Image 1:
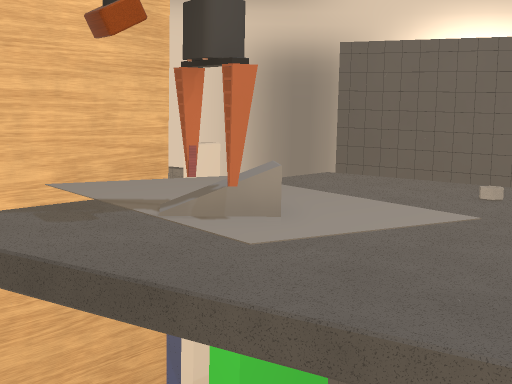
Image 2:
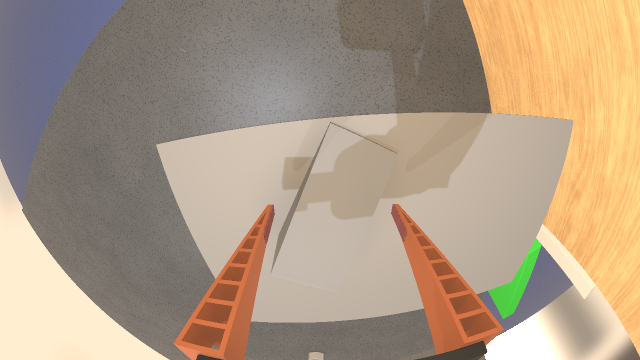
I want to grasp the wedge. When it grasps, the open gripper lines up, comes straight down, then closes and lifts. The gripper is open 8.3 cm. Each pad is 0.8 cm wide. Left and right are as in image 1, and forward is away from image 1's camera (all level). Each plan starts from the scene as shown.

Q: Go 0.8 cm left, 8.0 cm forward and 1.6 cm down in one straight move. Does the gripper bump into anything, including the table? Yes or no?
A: Yes

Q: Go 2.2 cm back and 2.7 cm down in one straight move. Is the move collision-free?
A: No
